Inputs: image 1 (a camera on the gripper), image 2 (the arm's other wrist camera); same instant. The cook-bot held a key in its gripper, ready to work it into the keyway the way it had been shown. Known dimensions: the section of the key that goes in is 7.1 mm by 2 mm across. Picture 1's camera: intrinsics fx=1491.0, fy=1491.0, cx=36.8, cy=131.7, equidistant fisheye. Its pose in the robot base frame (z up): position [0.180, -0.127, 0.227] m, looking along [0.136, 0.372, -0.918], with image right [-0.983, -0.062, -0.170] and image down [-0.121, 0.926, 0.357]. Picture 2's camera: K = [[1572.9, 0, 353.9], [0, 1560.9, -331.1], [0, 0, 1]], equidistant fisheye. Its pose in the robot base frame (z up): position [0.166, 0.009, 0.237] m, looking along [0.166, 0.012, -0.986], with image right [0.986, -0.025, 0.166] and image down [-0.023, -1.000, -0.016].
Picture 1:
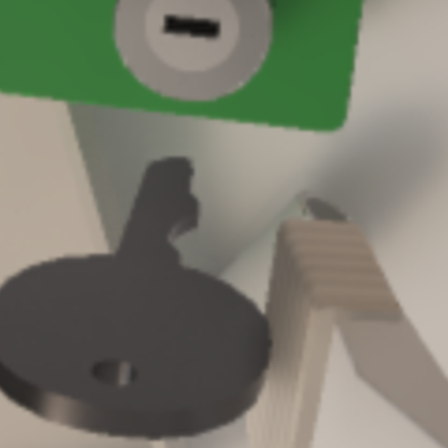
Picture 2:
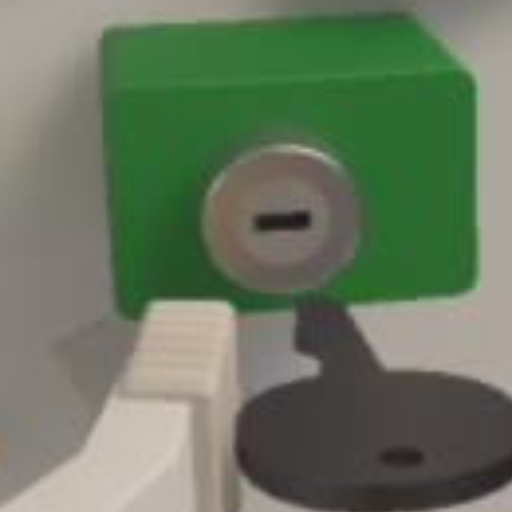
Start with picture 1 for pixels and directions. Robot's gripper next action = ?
Swing the key's back end 2° right and 3° to the near side, pivoting on its tip. Shift the key 3 mm left and 4 mm to the near side. Then push it straight in.
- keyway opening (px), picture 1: [191, 26]
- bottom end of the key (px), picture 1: [181, 164]
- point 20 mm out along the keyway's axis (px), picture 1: [180, 72]
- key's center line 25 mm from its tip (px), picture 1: [149, 268]
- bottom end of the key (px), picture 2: [305, 302]
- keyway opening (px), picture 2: [282, 221]
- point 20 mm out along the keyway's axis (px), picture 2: [302, 272]
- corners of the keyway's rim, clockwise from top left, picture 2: [253, 214], [310, 210], [311, 229], [254, 232]
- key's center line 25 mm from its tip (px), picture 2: [350, 382]
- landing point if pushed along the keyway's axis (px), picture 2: [265, 195]
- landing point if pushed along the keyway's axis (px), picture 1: [204, 56]

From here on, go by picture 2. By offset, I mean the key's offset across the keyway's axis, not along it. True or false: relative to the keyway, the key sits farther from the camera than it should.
False

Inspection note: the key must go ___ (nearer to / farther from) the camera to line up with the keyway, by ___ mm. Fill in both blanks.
Farther from, 5 mm

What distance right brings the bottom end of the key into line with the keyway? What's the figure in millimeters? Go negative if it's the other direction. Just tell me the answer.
+1
